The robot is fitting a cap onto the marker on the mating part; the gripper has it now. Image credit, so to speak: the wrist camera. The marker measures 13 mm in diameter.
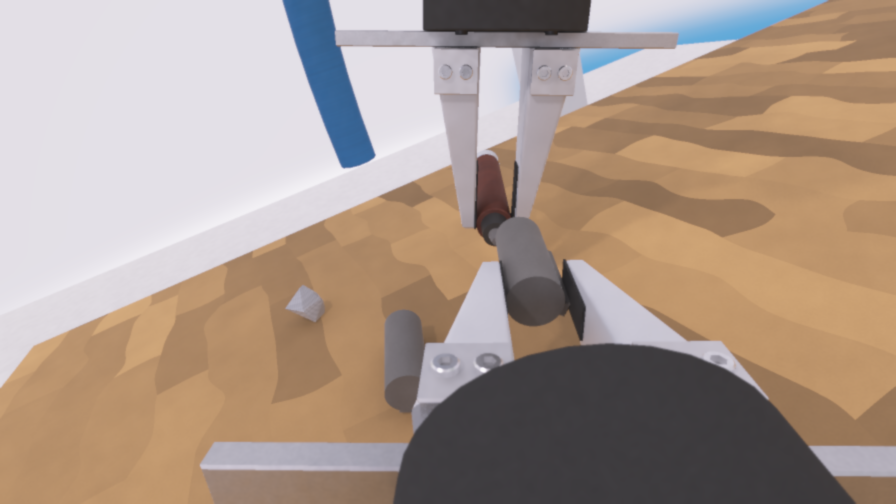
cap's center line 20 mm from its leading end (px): x=524, y=260
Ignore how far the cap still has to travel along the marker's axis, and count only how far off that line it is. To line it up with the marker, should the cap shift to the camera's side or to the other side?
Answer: the other side
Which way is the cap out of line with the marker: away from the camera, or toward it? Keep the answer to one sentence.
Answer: It is out of line toward the camera.
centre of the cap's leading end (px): x=518, y=237
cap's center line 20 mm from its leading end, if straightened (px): x=523, y=261
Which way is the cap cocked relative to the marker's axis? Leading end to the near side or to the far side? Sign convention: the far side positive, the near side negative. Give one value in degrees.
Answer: 1
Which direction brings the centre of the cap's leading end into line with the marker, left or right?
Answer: left
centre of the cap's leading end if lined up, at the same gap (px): x=498, y=256
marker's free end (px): x=496, y=241
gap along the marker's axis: 14.3 mm
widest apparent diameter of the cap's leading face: 46 px
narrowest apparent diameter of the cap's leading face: 40 px
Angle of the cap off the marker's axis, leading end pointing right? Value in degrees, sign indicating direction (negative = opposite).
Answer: -1
